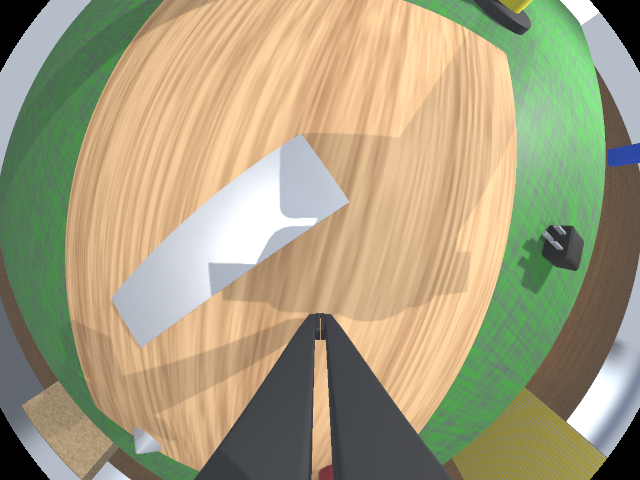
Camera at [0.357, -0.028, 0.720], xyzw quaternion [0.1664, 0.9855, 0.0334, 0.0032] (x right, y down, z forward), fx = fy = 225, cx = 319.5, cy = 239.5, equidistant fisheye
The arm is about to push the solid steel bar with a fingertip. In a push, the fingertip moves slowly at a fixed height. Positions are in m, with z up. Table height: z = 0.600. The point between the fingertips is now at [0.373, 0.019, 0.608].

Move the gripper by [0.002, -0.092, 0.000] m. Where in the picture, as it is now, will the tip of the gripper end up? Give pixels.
[258, 155]

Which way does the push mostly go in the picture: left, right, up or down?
up

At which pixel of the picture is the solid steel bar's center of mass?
[198, 260]

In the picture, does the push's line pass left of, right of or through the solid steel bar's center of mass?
Right of it

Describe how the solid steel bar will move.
It slides, and turns counterclockwise by about 30° (seen from above).
